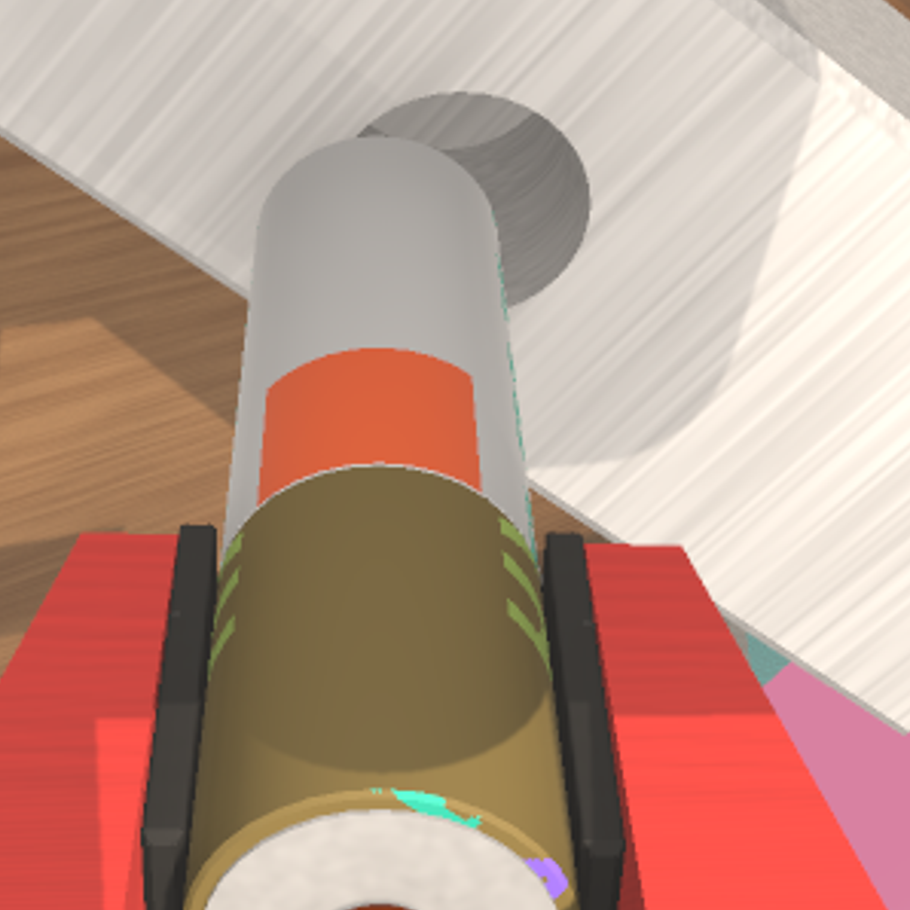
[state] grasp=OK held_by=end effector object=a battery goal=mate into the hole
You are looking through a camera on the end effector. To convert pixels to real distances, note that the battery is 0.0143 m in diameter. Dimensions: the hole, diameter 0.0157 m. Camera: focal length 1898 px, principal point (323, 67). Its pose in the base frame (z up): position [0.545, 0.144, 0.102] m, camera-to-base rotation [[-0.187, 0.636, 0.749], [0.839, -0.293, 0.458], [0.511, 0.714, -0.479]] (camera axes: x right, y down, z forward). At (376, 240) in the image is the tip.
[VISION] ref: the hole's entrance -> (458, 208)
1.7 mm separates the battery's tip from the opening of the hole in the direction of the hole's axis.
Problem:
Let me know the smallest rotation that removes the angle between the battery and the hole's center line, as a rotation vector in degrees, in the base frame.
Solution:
[0, 2, 1]

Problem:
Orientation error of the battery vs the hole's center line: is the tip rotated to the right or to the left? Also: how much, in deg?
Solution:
0°

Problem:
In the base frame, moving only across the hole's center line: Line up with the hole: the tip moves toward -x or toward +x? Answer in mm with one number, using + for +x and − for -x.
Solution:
-2.1

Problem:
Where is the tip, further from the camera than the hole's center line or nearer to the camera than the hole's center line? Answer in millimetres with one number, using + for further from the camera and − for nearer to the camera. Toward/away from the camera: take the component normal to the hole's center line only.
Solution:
1.0

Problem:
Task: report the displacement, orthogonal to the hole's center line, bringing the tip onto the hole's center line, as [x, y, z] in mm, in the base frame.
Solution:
[-2.1, 4.1, 2.0]

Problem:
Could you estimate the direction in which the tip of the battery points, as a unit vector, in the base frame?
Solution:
[0.41, 0.56, -0.72]

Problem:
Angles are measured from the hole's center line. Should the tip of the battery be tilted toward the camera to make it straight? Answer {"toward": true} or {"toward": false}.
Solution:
{"toward": true}

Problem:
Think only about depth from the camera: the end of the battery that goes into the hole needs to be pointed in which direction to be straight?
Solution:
Toward the camera

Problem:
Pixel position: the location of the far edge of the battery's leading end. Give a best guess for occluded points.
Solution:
(382, 342)

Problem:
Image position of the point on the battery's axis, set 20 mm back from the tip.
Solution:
(377, 442)

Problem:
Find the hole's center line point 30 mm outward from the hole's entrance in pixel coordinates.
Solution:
(485, 550)

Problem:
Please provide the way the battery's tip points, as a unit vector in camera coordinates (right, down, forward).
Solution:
[0.02, -0.42, 0.91]

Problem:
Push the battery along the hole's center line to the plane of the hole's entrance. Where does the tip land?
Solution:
(376, 225)

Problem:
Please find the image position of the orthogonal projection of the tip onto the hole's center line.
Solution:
(459, 222)
